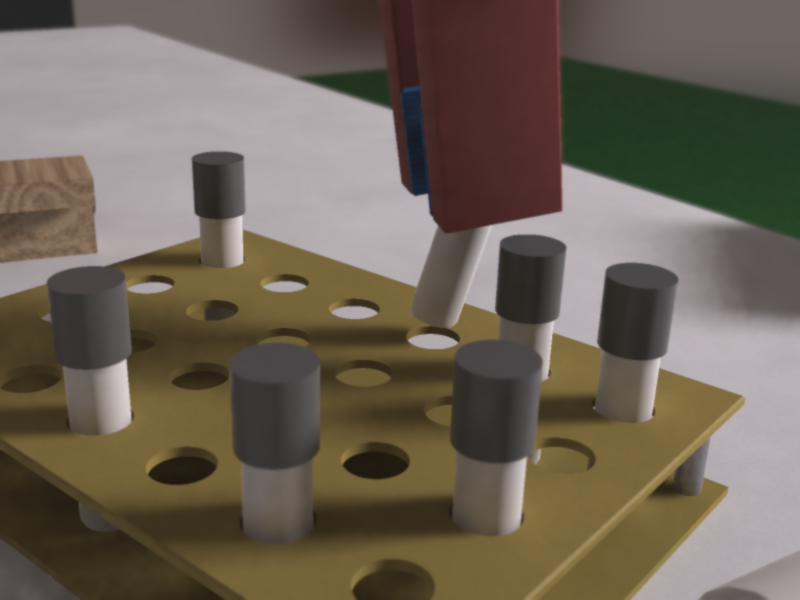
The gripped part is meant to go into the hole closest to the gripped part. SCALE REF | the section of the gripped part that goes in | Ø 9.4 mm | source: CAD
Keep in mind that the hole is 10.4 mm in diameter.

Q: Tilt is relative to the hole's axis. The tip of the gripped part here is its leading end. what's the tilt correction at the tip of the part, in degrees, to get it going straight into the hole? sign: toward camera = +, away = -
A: -3°
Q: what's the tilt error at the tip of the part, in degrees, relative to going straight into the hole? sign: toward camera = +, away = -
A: +3°
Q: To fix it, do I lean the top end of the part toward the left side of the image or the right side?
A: Left side
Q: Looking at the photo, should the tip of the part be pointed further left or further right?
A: It should be pointed further right.
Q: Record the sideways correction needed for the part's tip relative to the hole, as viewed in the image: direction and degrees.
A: Right, 16°
